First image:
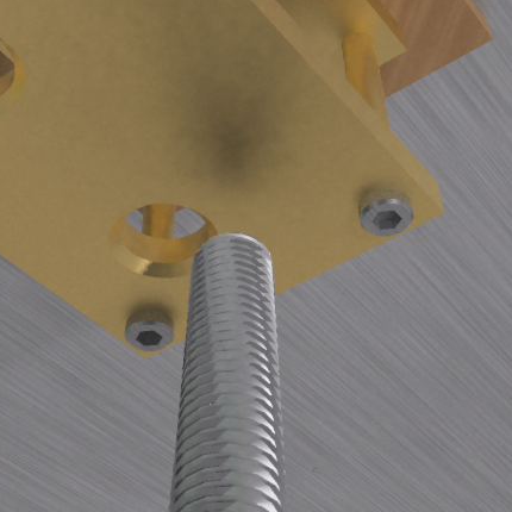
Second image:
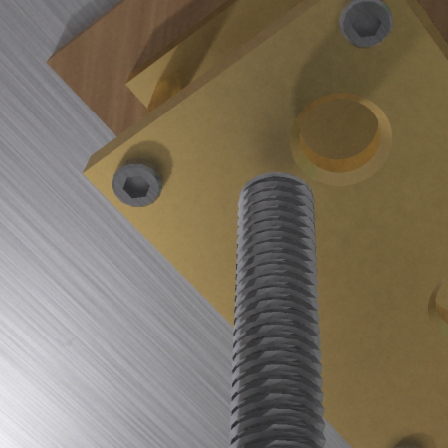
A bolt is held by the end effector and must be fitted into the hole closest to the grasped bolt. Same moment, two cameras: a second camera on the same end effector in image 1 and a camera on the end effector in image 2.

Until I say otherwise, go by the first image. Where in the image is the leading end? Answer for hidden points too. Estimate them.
(232, 266)
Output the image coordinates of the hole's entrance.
(164, 242)
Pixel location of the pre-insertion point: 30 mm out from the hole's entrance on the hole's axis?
(147, 461)
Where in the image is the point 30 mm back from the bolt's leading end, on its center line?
(229, 439)
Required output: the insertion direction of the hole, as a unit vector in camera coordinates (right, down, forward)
[-0.03, -0.61, 0.79]
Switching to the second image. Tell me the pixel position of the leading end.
(276, 195)
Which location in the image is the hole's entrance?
(341, 140)
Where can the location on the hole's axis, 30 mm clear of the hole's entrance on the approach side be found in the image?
(359, 263)
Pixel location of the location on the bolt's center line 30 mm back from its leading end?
(276, 410)
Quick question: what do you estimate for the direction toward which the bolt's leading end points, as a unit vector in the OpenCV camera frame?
[-0.04, -0.69, 0.72]
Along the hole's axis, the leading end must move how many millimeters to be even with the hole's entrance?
8 mm
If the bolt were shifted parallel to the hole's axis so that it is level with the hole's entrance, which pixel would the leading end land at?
(276, 168)
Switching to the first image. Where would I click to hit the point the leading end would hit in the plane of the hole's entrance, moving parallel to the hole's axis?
(233, 218)
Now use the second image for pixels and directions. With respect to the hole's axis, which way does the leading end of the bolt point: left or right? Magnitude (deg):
Right, 1°
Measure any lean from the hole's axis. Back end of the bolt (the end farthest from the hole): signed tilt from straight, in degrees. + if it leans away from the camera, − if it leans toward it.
19°
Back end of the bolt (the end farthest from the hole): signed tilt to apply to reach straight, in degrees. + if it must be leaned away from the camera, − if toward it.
-19°
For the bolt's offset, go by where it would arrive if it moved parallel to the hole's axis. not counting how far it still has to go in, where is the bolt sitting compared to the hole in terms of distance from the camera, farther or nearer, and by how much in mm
farther, 4 mm
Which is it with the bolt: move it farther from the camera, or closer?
Move it closer to the camera, 4 mm.
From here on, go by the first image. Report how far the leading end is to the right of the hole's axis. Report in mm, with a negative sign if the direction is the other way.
9
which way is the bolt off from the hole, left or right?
right
